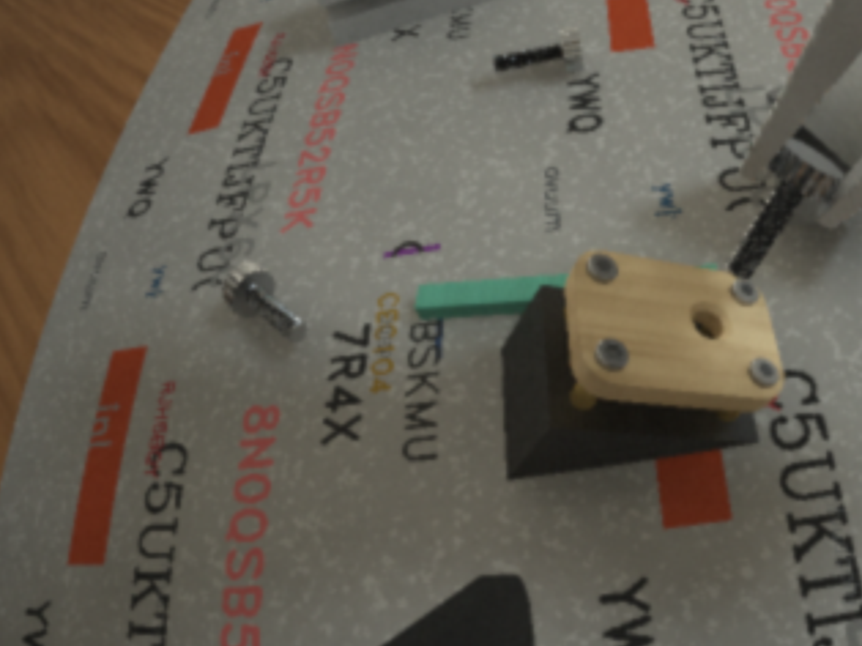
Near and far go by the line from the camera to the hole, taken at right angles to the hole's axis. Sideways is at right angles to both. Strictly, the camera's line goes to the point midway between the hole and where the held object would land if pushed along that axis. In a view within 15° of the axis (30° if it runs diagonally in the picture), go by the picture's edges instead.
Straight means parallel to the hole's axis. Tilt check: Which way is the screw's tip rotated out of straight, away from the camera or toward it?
The tip is rotated 19° toward the camera.
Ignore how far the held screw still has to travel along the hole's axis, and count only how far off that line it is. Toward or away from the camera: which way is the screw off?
Away from the camera
